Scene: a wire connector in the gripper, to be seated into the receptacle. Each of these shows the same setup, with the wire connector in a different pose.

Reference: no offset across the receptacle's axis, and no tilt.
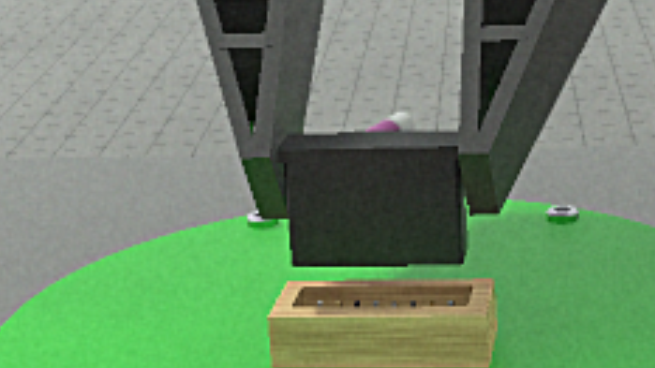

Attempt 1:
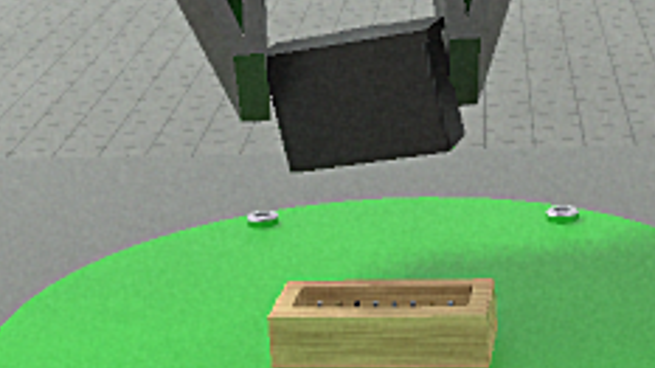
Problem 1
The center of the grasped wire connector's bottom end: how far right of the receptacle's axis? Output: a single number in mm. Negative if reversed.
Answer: +0.7
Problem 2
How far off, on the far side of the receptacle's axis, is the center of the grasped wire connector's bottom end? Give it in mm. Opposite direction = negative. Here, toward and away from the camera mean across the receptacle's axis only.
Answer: -2.0
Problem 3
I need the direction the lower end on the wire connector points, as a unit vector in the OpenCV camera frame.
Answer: [0.23, 0.96, 0.14]

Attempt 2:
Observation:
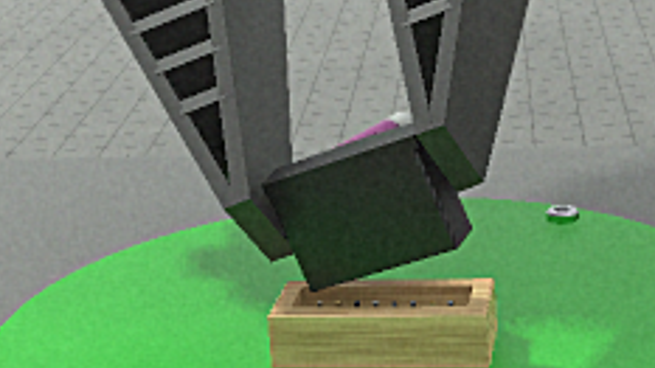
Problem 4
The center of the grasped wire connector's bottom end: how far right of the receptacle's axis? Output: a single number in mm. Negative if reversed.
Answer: +1.7
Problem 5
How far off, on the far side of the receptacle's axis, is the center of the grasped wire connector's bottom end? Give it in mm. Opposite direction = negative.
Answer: +1.0
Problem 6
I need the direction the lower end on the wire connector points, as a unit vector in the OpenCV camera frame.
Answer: [0.39, 0.91, 0.10]

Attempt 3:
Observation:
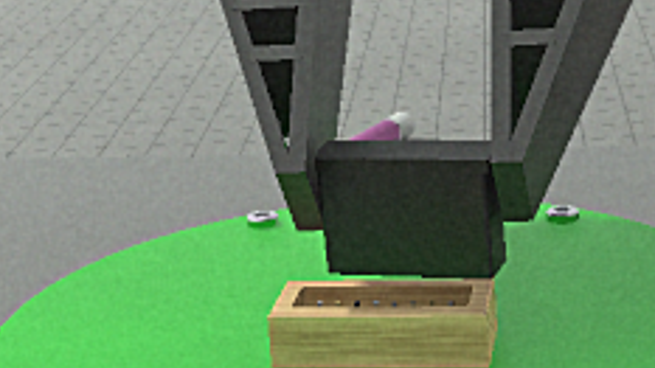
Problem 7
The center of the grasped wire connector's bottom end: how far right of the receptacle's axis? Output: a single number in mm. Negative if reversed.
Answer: +5.6
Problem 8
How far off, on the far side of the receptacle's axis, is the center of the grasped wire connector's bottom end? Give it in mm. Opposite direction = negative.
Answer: -2.9
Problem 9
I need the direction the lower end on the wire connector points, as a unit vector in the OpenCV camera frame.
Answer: [0.10, 0.98, 0.19]

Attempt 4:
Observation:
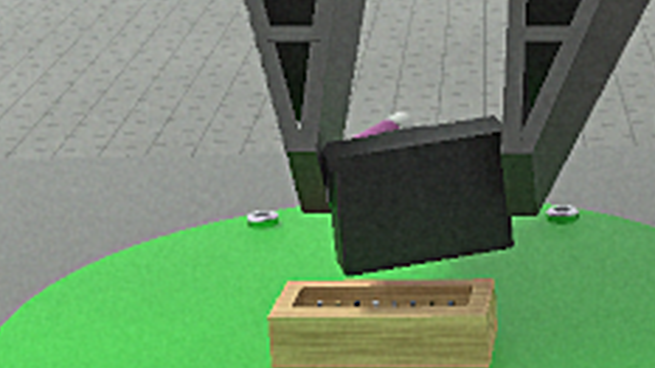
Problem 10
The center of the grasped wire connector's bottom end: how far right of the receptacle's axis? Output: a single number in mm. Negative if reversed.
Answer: +7.0
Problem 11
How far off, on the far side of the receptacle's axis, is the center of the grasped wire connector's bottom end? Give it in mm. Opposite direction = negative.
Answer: -0.8
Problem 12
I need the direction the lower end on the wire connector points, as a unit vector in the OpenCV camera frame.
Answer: [0.10, 0.98, 0.19]
